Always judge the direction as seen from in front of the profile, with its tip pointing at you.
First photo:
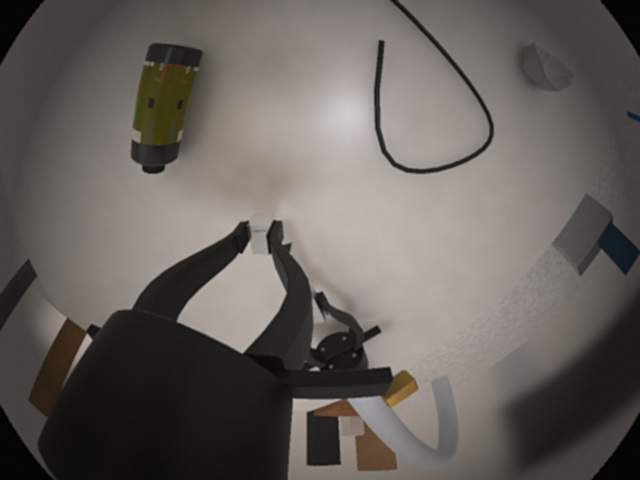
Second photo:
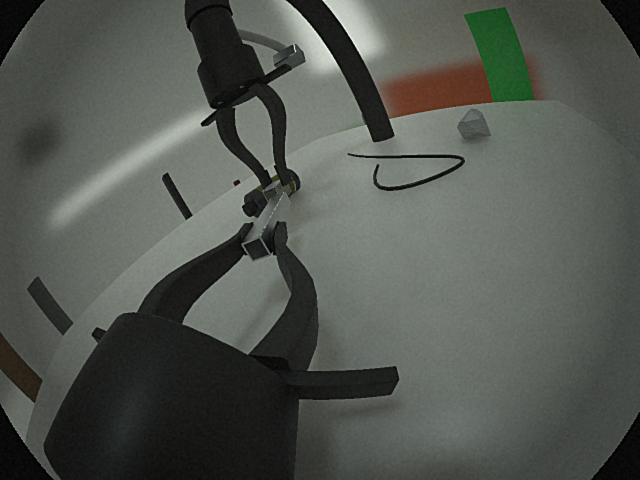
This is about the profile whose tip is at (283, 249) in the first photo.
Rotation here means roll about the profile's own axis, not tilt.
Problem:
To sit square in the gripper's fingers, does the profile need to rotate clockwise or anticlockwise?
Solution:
anticlockwise

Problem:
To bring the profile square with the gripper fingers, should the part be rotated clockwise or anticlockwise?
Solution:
anticlockwise
